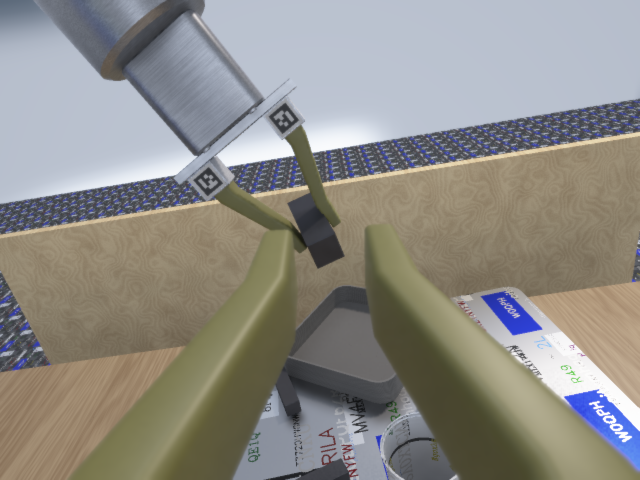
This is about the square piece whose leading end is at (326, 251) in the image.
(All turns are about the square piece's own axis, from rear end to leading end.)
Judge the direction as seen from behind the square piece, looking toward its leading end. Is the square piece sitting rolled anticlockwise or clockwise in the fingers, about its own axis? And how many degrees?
16 degrees anticlockwise
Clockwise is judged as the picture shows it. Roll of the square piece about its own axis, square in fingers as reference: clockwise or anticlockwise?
clockwise
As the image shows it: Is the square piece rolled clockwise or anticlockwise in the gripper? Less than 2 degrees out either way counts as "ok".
clockwise
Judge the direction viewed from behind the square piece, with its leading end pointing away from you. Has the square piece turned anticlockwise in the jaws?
yes
